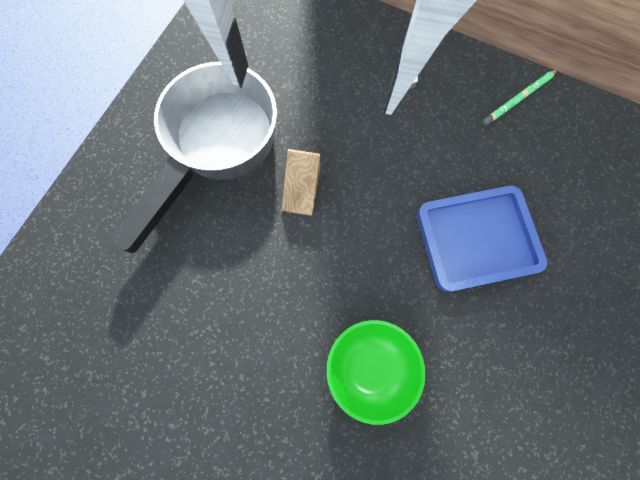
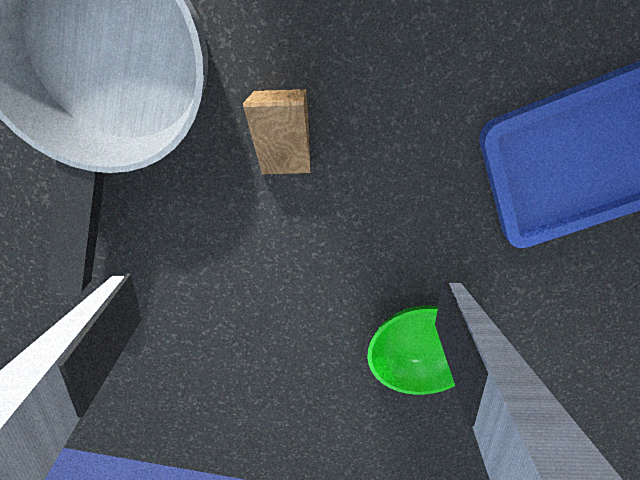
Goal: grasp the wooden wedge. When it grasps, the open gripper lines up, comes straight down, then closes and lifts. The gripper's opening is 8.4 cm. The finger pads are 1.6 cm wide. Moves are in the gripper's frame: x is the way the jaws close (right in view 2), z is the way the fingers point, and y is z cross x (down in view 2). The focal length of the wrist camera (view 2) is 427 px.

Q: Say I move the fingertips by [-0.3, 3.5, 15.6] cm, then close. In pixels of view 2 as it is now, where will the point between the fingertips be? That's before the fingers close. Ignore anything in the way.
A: [305, 198]

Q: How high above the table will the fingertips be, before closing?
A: 1.6 cm

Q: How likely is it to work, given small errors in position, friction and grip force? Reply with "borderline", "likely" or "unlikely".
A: unlikely
